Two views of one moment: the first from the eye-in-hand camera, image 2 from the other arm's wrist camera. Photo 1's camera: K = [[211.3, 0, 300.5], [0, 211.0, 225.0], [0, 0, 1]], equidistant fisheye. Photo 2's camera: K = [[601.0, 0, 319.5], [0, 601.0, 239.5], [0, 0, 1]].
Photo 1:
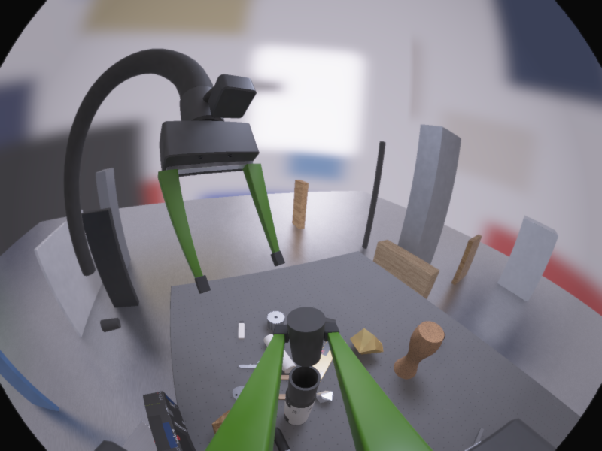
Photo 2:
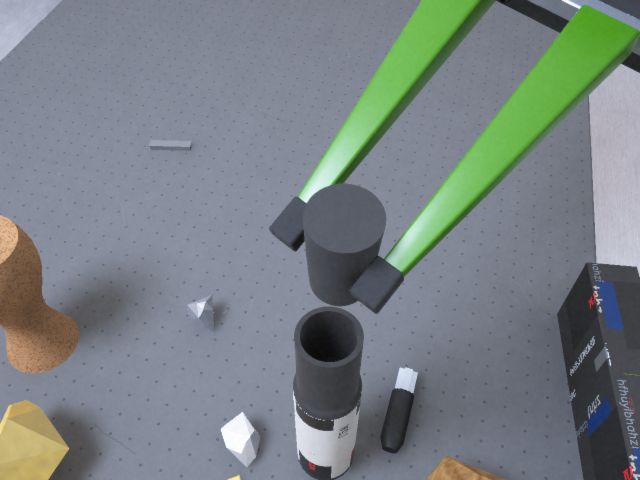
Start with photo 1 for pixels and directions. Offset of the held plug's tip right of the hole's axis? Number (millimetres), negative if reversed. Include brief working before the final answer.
Tip at [306, 355], hole at [305, 377]
Gap along the axis ≈ 41.3 mm
Pushed straight in, it lands at [302, 378]
Its miss has a component of 2.5 px left
Scale that way ≈ 1.1 px/mm
Offset = 2.5 / 1.1 = 2.3 mm
=> -2.3

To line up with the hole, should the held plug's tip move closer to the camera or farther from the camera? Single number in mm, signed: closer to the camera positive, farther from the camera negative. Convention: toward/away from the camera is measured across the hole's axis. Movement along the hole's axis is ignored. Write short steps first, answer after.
Photo 1: tip at [306, 355], hole at [305, 377]
Photo 2: tip at [339, 278], hole at [329, 335]
Let g be the gap along the axis, d the offset away from photo 1's camera, and s the offset to the right in photo 1
s ≈ -2.3 mm
In photo 1 it looks 17.0 mm out along the axis: 0.46 g + 0.89 d + 0.01 s = 17.0
In photo 2 it looks 20.5 mm out along the axis: 0.5 g - 0.56 d + 0.66 s = 20.5
Solving: g = 41.5 mm, d = -2.3 mm
=> -2.3

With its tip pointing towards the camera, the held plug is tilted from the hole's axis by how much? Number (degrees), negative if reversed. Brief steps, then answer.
Tip at [306, 355]
30 mm back along its center line: [306, 329]
If it were straight, that would be at [310, 332]
The difference has a component of 2.6 px farther from the camera
At about 1.1 px/mm, that's 2.6 / 1.1 = 2.4 mm
Its top leans asin(2.4 / 30) = 5° that way, so its tip points closer to the camera
=> 5

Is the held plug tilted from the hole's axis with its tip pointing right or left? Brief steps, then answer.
Tip at [306, 355]
30 mm back along its center line: [306, 329]
If it were straight, that would be at [310, 332]
The difference has a component of 5.0 px left
At about 1.48 px/mm, that's 5.0 / 1.48 = 3.4 mm
Its top leans asin(3.4 / 30) = 7° that way, so its tip points right
=> right
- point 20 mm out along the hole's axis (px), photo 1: [307, 367]
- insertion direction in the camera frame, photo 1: [-0.08, 0.92, 0.37]
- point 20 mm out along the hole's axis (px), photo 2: [329, 309]
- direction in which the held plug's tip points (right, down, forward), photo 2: [-0.01, 0.52, 0.85]
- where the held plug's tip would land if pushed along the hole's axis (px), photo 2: [336, 336]

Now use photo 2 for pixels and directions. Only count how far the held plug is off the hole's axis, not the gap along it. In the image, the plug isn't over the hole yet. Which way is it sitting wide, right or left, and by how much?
Right, 3.2 mm
